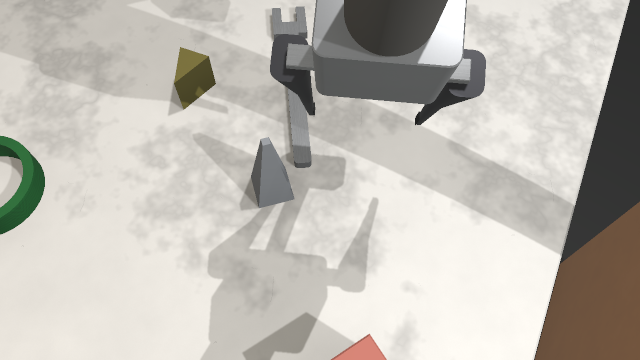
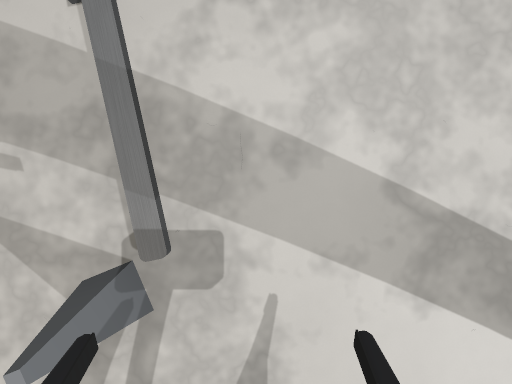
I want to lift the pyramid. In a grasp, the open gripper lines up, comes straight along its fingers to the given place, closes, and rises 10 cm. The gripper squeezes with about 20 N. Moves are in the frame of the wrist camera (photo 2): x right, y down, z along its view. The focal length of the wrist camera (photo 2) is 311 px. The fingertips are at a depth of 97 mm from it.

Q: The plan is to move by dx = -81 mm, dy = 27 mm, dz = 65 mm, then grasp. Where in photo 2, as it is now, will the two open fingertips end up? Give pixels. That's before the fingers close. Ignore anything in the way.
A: (3, 332) and (157, 331)

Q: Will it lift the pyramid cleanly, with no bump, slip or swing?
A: Yes.

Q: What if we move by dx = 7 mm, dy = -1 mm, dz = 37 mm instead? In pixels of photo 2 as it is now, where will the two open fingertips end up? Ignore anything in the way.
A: (157, 297) and (343, 295)

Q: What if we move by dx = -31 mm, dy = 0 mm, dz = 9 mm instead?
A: (17, 328) and (253, 325)

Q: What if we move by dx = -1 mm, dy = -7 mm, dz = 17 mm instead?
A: (117, 299) and (335, 297)

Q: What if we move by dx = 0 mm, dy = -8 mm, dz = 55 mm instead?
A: (154, 269) and (318, 267)

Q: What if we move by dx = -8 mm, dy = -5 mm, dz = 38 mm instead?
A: (124, 286) and (308, 284)

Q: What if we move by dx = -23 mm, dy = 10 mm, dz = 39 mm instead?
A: (91, 320) and (274, 318)

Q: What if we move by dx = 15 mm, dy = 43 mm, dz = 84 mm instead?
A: (195, 345) and (333, 343)
